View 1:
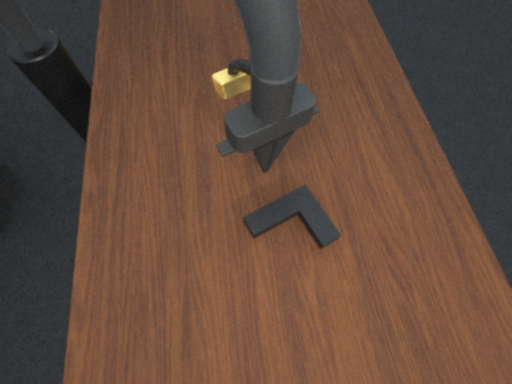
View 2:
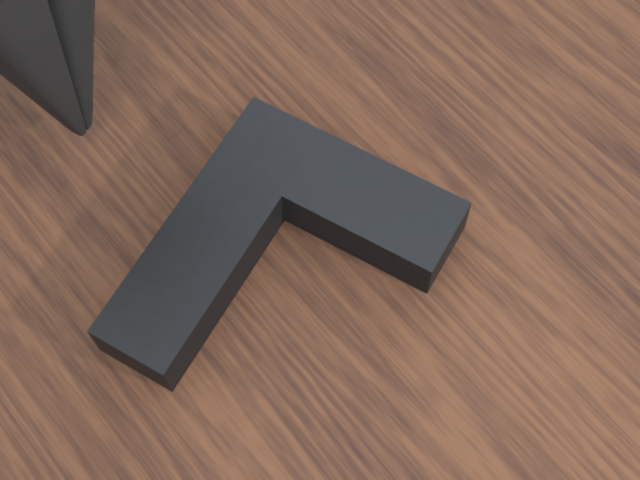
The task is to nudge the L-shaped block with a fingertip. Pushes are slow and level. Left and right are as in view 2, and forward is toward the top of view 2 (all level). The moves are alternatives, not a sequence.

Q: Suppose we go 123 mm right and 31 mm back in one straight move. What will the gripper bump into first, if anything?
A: The L-shaped block

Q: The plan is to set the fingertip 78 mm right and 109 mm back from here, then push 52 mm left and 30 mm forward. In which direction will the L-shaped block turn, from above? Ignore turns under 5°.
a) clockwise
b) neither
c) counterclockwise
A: a

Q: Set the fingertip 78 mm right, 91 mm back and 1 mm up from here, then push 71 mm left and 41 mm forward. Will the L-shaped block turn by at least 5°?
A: Yes.

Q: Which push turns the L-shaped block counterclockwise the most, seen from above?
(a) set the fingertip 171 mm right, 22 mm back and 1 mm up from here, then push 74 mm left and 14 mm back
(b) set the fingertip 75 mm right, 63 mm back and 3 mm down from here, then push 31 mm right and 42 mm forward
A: (b)

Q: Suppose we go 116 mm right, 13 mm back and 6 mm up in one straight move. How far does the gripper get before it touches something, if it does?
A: About 52 mm

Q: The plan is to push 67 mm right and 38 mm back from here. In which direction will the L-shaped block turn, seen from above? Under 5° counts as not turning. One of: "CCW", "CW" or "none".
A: none

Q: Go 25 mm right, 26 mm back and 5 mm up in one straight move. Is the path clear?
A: Yes.

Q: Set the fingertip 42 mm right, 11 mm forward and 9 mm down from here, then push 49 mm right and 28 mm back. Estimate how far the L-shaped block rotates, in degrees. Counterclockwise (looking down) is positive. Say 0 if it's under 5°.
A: -31

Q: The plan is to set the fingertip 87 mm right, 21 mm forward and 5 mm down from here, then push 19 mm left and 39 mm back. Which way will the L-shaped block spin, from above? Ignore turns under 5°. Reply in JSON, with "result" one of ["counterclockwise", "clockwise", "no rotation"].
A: {"result": "counterclockwise"}

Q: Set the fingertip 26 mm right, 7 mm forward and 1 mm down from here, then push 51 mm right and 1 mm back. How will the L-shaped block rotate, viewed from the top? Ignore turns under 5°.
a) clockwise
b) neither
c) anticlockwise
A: a
